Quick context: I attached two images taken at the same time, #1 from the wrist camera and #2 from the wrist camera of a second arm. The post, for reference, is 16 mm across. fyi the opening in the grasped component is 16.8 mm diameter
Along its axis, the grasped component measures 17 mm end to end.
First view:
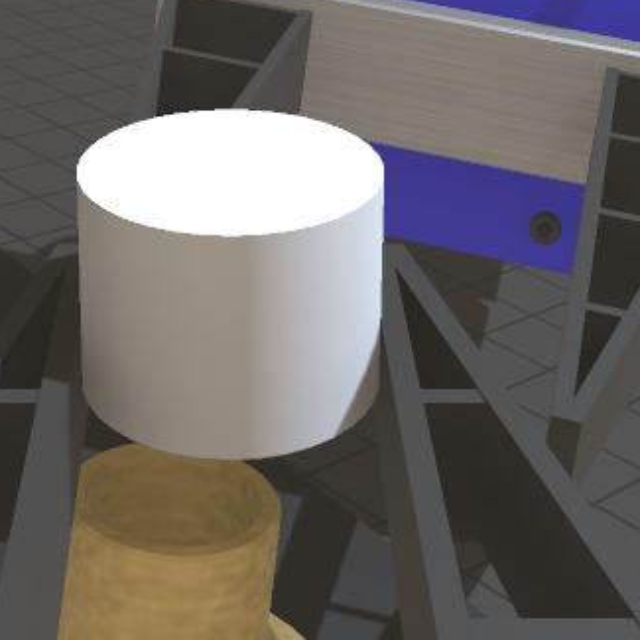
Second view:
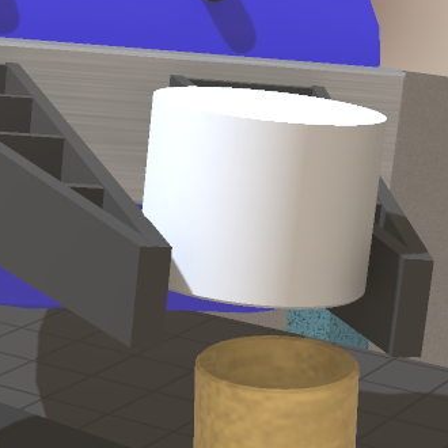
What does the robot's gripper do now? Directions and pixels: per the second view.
Swing the grasped component's back end 5° to the left and 4° nearer to the camera, pivoting on its bottom. Move the grasped component 2.8 mm to the right and 2.3 mm further from the camera. Then slide it straight on.
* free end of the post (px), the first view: [173, 495]
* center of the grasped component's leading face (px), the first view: [230, 378]
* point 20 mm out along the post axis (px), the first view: [199, 241]
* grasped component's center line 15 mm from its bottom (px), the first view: [230, 189]
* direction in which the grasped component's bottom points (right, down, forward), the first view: [0.00, 0.96, 0.28]
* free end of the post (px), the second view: [277, 361]
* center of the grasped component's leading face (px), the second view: [250, 280]
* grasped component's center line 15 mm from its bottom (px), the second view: [268, 123]
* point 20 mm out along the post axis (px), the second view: [284, 160]
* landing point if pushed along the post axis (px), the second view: [248, 368]
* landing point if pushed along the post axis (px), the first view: [218, 488]
